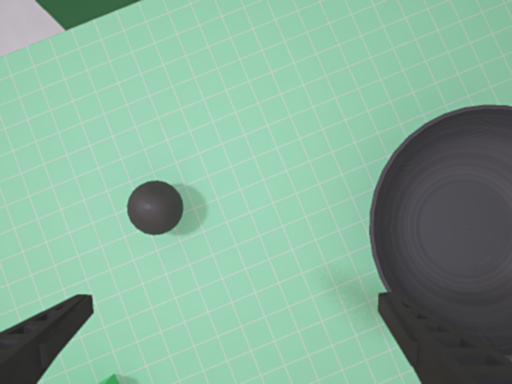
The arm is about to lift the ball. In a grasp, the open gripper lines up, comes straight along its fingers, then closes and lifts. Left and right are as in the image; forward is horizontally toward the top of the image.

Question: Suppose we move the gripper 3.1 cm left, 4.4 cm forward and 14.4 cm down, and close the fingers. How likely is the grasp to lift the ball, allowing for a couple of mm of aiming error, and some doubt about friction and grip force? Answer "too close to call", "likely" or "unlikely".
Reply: unlikely

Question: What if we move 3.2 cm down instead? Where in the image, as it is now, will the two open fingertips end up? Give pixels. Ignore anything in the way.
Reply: [122, 289] and [357, 288]

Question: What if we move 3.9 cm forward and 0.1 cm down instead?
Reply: [97, 199] and [374, 196]

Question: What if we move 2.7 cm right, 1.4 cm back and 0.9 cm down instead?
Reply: [171, 334] and [441, 333]

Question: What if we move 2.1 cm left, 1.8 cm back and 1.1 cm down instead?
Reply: [50, 344] and [315, 343]

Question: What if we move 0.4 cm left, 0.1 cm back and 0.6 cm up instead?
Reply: [75, 309] and [370, 308]

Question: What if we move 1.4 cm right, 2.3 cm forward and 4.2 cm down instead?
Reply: [161, 237] and [381, 235]

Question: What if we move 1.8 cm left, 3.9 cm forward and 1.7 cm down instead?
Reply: [70, 202] and [320, 199]
